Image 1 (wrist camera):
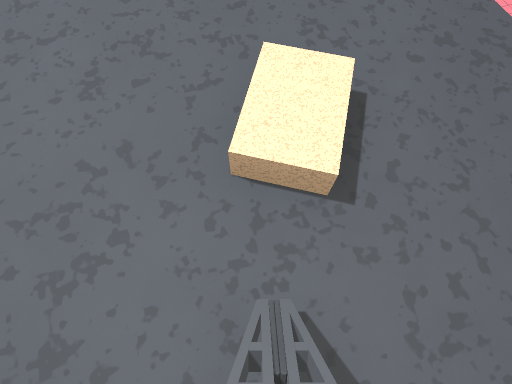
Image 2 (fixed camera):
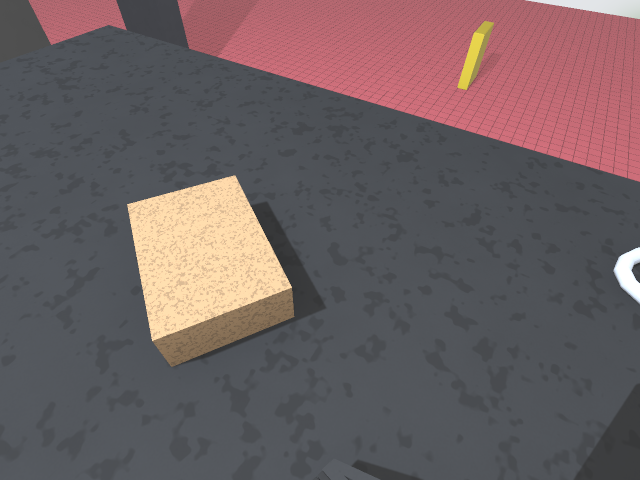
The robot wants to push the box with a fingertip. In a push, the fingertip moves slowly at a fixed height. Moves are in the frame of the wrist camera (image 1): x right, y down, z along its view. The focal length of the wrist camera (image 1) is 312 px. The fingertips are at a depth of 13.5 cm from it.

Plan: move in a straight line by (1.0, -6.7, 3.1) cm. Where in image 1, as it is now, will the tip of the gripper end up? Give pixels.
(289, 160)

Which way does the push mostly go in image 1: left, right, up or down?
up

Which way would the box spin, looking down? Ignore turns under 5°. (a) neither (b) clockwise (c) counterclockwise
a
